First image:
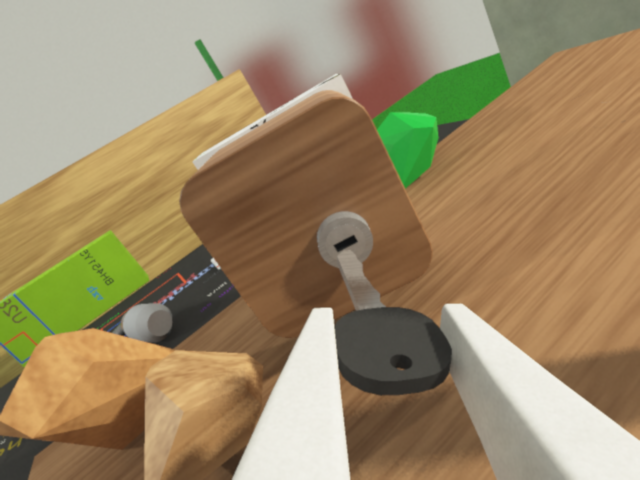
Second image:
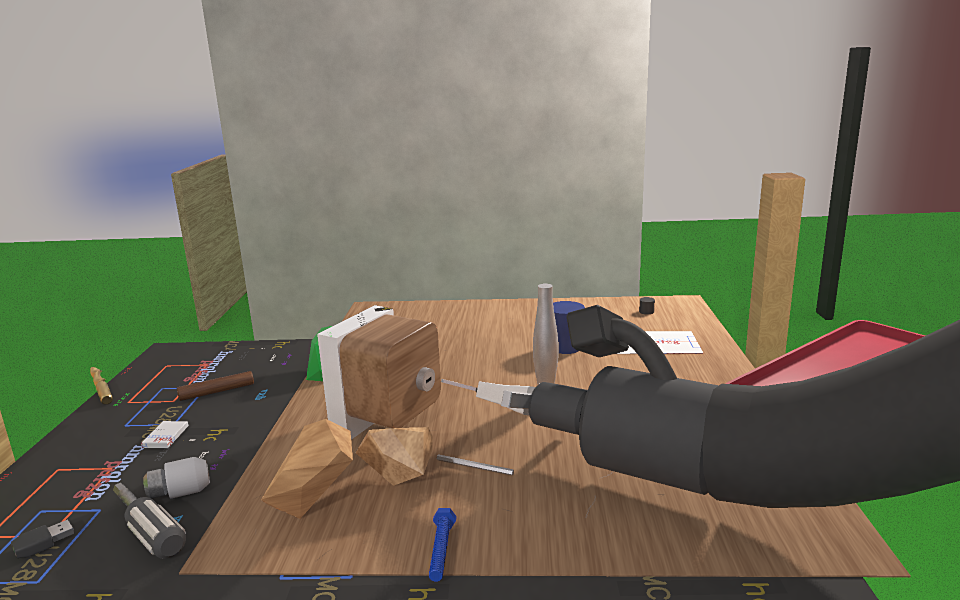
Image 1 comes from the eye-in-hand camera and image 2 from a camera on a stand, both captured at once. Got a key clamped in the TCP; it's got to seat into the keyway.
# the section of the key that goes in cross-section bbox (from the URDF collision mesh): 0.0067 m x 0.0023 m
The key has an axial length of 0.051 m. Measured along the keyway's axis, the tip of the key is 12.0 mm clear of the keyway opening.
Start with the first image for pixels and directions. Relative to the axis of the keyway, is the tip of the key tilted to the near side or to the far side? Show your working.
If it were straight, the key would be seen about 26° from end-on
It's seen about 29° from end-on
Its rear end leans 29 - 26 = 3° to the far side, so its tip points to the near side
So: near side
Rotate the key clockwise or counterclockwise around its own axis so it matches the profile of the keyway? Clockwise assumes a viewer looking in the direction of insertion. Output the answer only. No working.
counterclockwise
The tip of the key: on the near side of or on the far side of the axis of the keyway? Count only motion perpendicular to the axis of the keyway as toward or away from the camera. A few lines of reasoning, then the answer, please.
The first image: tip at [346, 254], keyway at [345, 243]
The second image: tip at [441, 380], keyway at [428, 380]
Let g be the gap along the axis, d the offset away from the first image's camera, and s the offset to the right in the first image
s ≈ -0.5 mm
In the first image it looks 3.0 mm out along the axis: 0.41 g + 0.91 d = 3.0
In the second image it looks 9.6 mm out along the axis: 0.85 g + 0.16 d + 0.5 s = 9.6
Solving: g = 12.0 mm, d = -2.1 mm
So: near side
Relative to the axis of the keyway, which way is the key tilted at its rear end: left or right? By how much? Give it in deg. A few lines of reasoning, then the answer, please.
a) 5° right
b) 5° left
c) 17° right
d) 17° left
Tip at [346, 254]
50 mm back along its center line: [405, 380]
If it were straight, that would be at [380, 376]
The difference has a component of 24.0 px right
At about 5.82 px/mm, that's 24.0 / 5.82 = 4.1 mm
Its rear end leans asin(4.1 / 50) = 5° that way, so its tip points left
So: a
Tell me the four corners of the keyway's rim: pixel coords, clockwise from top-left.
[333, 245], [354, 234], [358, 241], [337, 252]
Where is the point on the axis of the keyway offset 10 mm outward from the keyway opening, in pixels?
[349, 257]
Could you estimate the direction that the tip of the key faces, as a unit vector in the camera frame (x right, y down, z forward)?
[-0.14, -0.41, 0.90]
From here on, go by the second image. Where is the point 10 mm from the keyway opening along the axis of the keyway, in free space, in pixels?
[439, 382]
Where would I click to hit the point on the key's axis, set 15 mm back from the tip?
[459, 384]
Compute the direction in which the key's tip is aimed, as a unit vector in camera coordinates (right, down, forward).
[-0.90, -0.18, 0.40]
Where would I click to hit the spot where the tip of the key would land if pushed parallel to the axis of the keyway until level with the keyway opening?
[428, 377]
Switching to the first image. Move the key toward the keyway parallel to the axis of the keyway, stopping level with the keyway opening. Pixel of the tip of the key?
[342, 237]
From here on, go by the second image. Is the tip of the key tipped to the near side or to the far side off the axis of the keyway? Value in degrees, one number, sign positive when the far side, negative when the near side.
-5
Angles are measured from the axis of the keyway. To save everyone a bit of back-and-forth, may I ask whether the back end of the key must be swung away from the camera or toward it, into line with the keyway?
Toward
